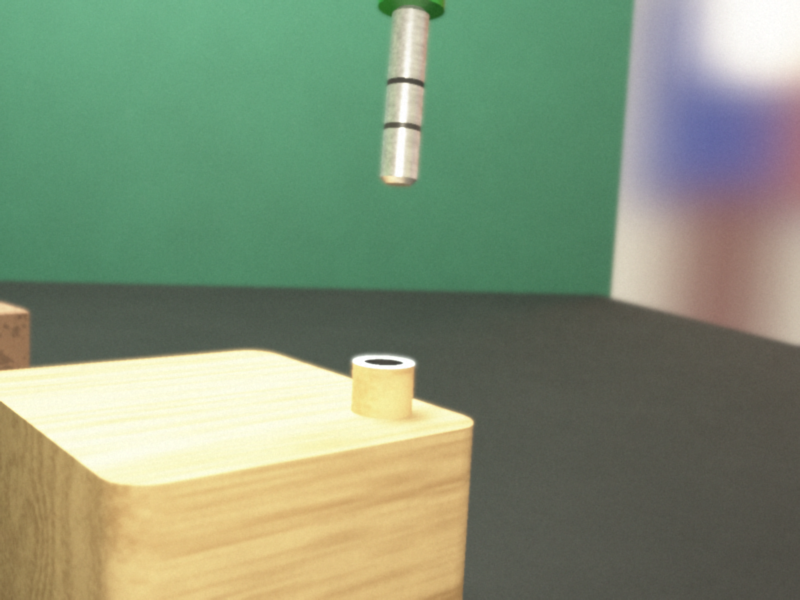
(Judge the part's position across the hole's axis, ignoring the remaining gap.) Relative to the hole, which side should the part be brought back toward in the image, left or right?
Left

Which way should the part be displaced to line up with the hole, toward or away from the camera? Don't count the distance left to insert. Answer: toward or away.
toward

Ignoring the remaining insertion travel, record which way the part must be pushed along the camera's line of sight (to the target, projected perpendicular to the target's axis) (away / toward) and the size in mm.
Toward, 8.5 mm

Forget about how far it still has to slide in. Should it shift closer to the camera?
Yes

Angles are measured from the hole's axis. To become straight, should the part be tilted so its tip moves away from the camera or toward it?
It should be tilted so its tip moves away from the camera.
